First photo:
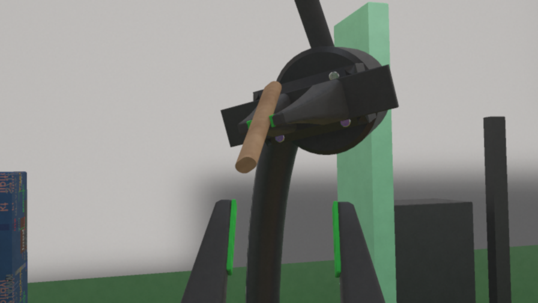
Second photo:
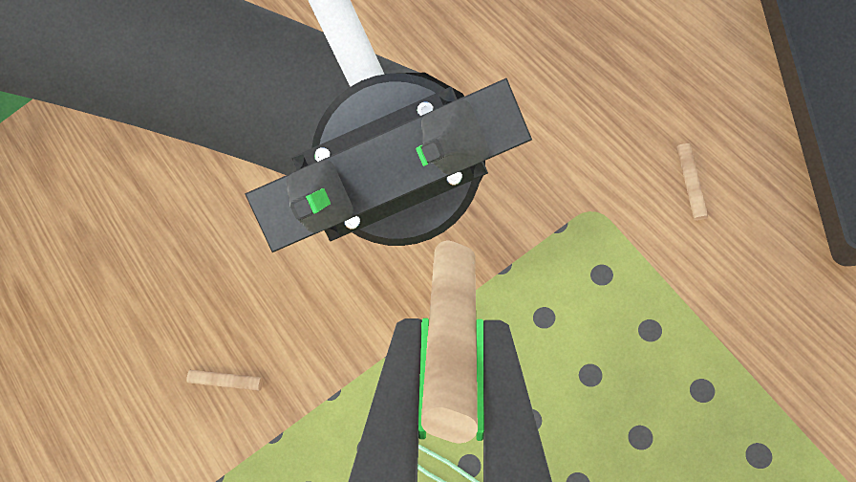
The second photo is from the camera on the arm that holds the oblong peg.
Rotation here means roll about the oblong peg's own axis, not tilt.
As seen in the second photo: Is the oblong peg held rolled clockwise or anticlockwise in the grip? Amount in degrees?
clockwise, 22.8 deg
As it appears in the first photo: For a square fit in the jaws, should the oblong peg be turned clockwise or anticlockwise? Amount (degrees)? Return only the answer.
clockwise, 22.8 deg
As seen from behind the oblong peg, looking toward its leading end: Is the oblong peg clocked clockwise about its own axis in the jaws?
yes
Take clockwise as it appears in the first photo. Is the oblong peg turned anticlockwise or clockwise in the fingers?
anticlockwise
